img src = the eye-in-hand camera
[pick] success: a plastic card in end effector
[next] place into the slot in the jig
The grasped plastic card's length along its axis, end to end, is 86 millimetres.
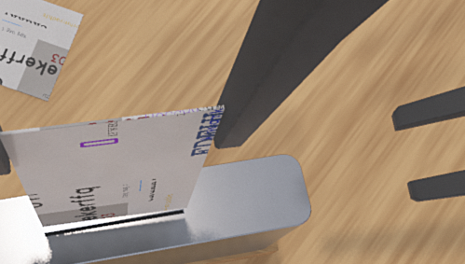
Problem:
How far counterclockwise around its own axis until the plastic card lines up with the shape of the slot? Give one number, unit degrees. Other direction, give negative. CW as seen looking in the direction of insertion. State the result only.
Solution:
2

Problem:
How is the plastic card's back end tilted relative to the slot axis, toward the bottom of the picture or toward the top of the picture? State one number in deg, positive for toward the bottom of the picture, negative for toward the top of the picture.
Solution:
-3

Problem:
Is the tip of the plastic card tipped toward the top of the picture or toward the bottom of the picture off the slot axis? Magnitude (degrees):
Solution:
Down, 3 degrees

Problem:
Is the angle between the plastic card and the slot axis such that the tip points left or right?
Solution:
Right

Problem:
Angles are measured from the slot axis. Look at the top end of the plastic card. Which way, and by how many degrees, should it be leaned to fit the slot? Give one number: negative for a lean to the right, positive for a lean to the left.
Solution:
-2°

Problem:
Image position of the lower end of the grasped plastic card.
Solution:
[115, 216]

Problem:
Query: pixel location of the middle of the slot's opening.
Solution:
[115, 222]

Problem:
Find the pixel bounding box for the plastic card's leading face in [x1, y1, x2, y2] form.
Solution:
[46, 206, 183, 227]

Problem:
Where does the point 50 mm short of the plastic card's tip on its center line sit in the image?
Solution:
[114, 171]

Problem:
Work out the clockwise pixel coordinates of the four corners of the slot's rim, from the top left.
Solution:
[46, 232], [180, 209], [181, 213], [47, 236]

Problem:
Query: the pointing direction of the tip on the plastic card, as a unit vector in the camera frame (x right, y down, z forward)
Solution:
[-0.06, 0.28, 0.96]

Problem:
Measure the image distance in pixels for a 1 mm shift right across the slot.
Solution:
2.6

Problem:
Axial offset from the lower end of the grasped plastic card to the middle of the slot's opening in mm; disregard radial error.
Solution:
Can't tell exactly from nearly end-on: probably 0 to 16 mm. A side view would help.

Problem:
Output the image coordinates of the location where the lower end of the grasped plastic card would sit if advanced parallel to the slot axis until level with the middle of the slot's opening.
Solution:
[114, 222]
